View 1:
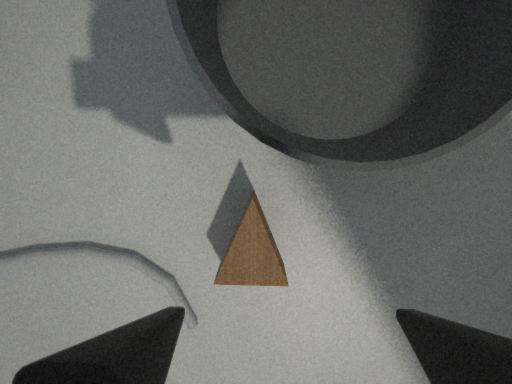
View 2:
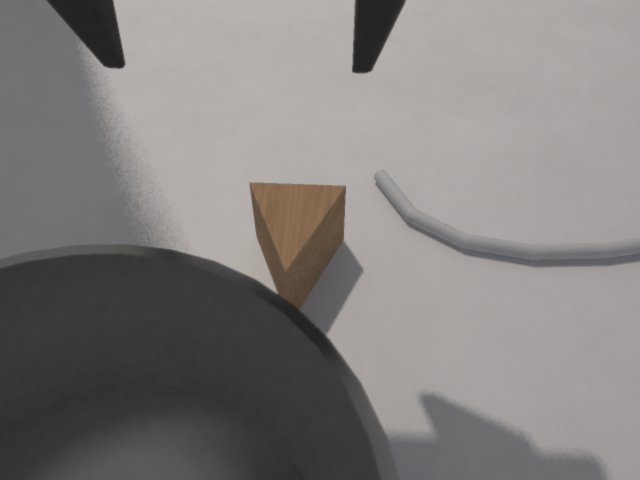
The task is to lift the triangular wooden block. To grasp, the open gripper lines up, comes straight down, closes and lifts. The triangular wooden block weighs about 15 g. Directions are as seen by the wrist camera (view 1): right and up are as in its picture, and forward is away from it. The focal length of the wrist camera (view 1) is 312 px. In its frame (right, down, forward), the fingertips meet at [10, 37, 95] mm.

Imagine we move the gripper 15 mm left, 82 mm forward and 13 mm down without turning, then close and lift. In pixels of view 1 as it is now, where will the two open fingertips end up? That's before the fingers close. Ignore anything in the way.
[191, 279] and [304, 280]

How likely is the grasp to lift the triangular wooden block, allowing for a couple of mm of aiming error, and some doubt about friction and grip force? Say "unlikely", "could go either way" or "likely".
could go either way

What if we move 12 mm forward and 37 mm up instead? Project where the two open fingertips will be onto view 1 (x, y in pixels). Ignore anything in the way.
[192, 189] and [380, 190]

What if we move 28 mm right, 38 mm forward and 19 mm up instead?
[271, 232] and [422, 234]

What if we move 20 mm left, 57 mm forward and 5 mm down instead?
[169, 277] and [301, 278]

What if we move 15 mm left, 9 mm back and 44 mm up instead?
[123, 166] and [357, 167]
